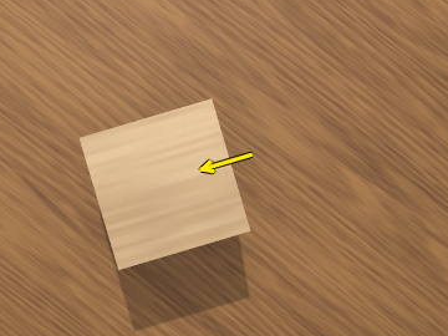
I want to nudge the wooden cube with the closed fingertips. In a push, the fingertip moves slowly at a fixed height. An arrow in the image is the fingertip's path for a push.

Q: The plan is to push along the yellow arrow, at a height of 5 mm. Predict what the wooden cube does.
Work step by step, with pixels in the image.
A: The push goes from (251, 154) to (202, 169).
In the image, it goes mostly left.
The center of mass is at (166, 181).
The push's line passes through the center of mass.
Pushing left, through the center of mass, slides it with almost no turn.
Answer: It slides along with almost no turn.
